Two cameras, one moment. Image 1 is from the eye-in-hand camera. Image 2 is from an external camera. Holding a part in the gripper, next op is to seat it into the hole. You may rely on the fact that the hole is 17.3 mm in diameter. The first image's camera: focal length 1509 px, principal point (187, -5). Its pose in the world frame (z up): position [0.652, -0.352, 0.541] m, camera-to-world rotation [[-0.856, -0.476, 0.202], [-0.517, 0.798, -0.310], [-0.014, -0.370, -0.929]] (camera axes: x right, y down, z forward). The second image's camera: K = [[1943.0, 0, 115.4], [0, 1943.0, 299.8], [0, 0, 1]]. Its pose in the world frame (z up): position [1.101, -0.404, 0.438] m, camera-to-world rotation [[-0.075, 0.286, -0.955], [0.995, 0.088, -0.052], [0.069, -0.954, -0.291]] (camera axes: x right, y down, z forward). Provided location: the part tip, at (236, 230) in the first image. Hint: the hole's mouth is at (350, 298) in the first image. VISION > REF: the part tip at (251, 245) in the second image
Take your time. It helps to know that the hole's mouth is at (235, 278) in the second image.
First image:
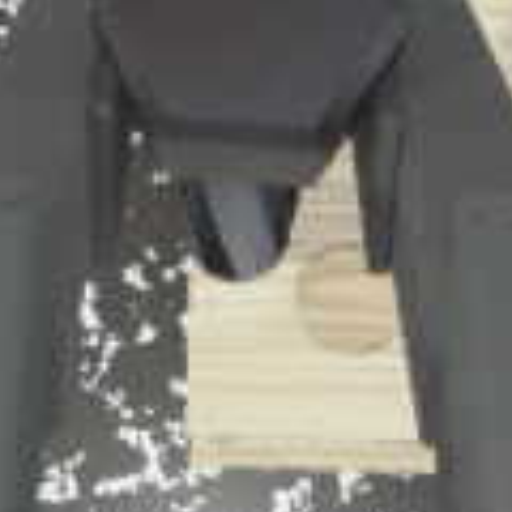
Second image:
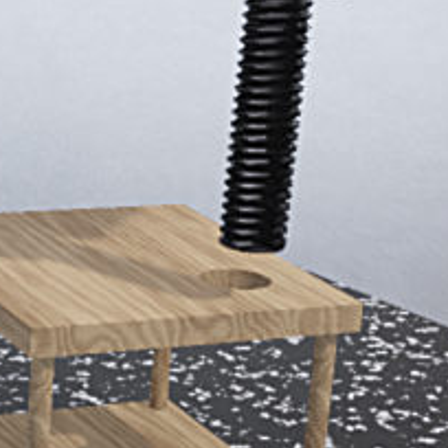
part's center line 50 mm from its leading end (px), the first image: (241, 139)
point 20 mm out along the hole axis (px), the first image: (363, 272)
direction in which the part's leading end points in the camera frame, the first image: [0.02, 0.35, 0.94]
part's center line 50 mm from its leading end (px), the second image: (276, 26)
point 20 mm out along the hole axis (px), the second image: (243, 197)
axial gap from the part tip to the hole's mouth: 13.6 mm
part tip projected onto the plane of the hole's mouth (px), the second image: (246, 302)
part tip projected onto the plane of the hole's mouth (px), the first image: (235, 250)
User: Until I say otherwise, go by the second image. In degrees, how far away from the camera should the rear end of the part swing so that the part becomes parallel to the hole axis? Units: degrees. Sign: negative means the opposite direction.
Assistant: 0
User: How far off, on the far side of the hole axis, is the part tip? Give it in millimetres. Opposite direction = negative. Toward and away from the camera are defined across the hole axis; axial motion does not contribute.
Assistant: -18.8
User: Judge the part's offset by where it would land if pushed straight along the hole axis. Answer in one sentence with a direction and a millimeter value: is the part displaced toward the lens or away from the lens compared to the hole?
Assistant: It is displaced 18.8 mm toward the lens.
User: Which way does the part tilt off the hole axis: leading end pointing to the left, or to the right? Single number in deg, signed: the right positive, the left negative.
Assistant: -1
